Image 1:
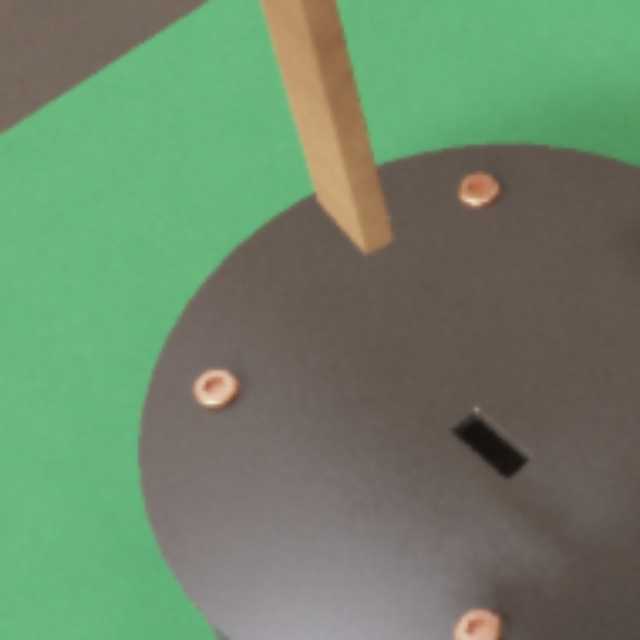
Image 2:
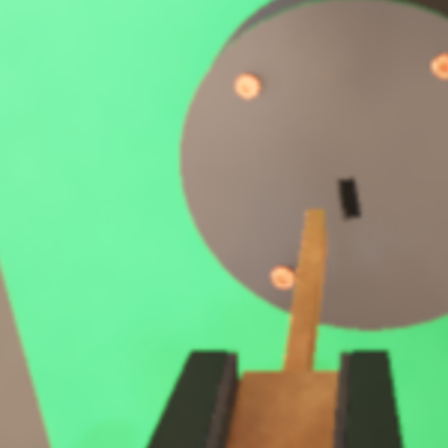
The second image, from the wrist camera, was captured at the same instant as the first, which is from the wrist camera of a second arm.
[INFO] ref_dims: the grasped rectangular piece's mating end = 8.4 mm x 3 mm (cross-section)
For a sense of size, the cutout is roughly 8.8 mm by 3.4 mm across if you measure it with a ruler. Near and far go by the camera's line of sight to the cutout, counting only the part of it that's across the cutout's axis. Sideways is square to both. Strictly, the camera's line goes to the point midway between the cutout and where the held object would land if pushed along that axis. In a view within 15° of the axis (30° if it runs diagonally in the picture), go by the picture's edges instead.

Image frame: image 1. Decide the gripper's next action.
Swing the grasped rectangular piece's rear end 3° to the left, pivoting on its tip. Turn it 7° anticlockwise, as seen from its rear end. Move the grasped rectangular piece 6.0 mm to the right and 9.3 mm toward the viewer. Then push it straight in.
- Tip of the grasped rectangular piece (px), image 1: (356,223)
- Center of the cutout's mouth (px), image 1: (491,442)
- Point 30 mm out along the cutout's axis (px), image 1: (441,268)
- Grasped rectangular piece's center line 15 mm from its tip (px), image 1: (325,106)
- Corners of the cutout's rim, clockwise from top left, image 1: (451,428), (475,408), (531,456), (507,477)
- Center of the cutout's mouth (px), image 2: (349,199)
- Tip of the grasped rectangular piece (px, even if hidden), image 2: (317,229)
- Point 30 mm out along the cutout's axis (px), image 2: (332,293)
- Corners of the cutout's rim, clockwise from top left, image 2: (337,180), (355,178), (361,218), (344,220)
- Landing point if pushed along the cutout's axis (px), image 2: (335,149)
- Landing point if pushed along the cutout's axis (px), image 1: (414,390)
